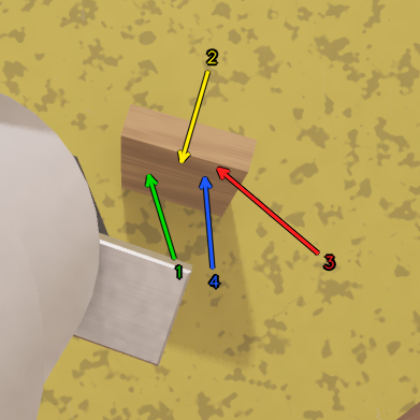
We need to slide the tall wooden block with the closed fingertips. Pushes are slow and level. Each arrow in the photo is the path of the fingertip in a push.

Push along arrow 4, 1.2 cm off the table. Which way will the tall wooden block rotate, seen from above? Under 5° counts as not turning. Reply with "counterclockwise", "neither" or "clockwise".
counterclockwise
